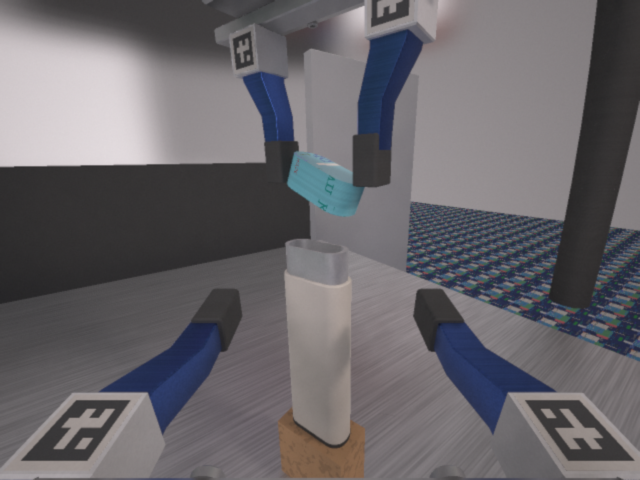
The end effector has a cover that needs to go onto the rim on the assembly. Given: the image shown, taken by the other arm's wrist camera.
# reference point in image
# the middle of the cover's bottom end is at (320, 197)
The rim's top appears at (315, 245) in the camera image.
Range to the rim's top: 13.1 cm
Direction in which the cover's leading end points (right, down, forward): [-0.28, 0.84, 0.47]
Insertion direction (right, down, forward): [0.02, 0.96, 0.27]
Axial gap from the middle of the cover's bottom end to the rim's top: 22.1 mm
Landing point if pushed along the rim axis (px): (321, 243)

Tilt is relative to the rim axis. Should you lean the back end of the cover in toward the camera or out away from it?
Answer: away

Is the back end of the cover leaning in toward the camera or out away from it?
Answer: toward

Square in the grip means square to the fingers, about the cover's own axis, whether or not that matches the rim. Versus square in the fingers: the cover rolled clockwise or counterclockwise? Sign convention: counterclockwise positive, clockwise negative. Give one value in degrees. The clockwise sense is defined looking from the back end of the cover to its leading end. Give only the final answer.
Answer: -8

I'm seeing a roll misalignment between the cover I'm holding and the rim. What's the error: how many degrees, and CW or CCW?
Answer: 7° CW

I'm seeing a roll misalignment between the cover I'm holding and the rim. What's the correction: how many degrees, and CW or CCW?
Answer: 7° CCW

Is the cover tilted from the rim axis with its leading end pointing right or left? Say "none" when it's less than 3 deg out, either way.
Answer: Left
